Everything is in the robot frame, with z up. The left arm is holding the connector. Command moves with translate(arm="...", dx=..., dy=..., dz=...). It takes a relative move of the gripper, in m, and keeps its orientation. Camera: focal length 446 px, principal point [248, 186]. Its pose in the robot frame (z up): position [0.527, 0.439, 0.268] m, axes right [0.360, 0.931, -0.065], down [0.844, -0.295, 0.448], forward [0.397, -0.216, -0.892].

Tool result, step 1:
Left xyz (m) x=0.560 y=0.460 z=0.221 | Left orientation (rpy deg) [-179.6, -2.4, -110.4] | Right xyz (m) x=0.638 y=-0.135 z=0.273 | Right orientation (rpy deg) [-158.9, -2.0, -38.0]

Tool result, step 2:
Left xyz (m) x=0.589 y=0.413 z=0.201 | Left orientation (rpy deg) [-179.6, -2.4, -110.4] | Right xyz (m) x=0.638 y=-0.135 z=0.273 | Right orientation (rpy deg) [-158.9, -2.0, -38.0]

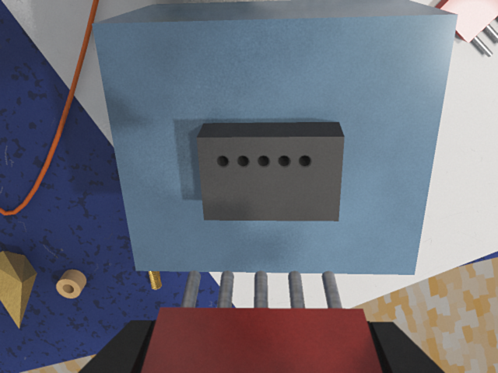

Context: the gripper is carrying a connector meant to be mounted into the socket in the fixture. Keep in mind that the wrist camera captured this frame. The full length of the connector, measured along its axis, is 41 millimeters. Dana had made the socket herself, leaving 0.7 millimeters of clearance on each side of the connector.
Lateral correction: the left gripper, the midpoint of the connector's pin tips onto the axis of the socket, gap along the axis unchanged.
translate(arm="left", dx=0.001, dy=-0.003, dz=0.000)
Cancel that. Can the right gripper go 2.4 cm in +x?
translate(arm="right", dx=0.024, dy=0.000, dz=0.000)
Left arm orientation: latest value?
[-179.6, -2.4, -110.4]
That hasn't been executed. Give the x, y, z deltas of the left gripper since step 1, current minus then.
x=0.029 y=-0.047 z=-0.020
